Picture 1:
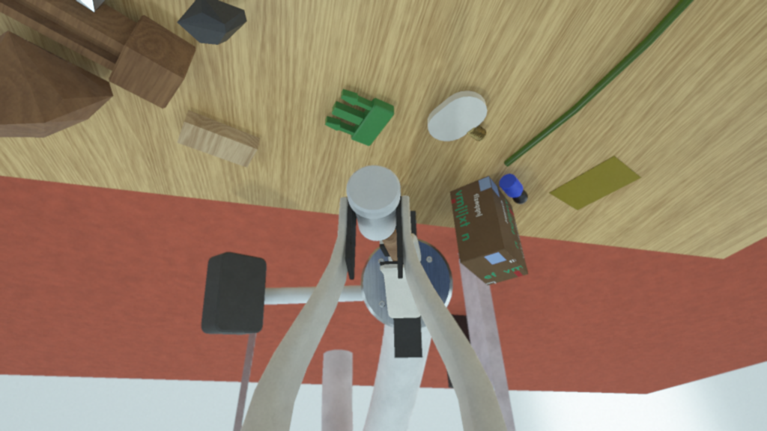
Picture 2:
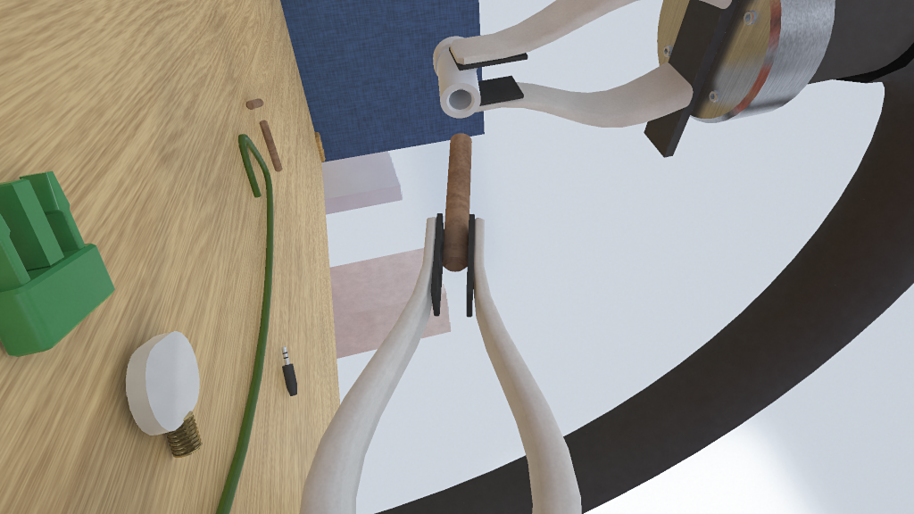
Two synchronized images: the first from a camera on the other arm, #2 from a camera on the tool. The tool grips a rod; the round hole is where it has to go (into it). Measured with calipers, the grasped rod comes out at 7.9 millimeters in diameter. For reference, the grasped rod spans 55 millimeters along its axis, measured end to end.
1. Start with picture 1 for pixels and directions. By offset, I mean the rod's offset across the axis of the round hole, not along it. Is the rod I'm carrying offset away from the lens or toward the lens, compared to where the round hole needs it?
It's offset away from the lens.

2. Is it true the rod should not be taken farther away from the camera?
Yes

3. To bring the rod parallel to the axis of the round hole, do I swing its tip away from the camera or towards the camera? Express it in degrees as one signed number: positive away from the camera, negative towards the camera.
6

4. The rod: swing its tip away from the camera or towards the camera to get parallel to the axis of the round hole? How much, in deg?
6° away

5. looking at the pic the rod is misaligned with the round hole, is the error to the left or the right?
to the right

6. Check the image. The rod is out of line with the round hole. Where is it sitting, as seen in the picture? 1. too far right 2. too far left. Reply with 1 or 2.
1

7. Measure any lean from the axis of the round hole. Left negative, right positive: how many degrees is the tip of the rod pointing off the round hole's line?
-5°

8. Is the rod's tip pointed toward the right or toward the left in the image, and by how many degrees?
Toward the left, 5°
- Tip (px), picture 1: (389, 234)
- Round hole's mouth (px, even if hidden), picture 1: (377, 223)
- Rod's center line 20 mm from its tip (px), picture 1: (393, 244)
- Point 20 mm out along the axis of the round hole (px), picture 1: (378, 239)
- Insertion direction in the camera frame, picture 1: [-0.03, -0.40, -0.92]
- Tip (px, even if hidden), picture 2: (461, 139)
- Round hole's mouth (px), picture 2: (460, 101)
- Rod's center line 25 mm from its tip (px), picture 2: (458, 191)
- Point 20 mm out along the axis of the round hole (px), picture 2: (464, 134)
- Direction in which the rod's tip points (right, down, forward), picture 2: [0.04, -0.84, 0.54]
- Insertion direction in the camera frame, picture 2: [-0.07, -0.78, 0.62]
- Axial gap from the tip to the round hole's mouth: 17 mm
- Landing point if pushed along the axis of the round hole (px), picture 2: (457, 111)
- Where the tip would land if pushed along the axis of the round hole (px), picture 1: (388, 220)

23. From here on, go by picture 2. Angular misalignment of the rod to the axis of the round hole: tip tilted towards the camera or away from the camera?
Towards

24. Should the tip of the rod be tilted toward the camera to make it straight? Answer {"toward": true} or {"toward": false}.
{"toward": false}
